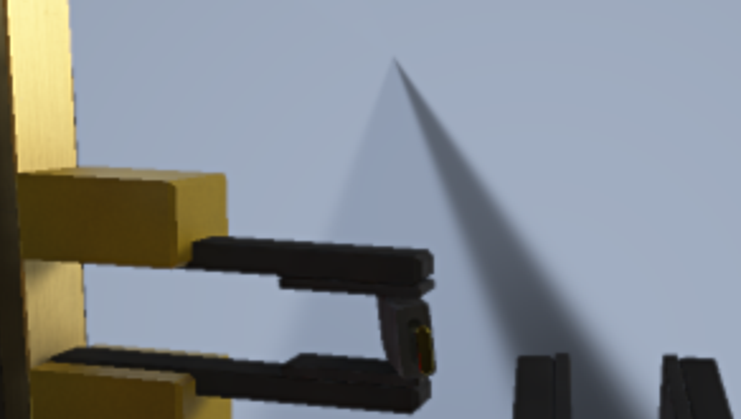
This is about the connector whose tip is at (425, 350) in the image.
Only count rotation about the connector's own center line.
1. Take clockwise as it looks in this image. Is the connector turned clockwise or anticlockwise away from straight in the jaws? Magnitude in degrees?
anticlockwise, 7 deg
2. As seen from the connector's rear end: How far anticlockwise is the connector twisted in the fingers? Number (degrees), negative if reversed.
-7
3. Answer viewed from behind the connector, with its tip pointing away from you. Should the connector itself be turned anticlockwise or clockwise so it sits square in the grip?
anticlockwise
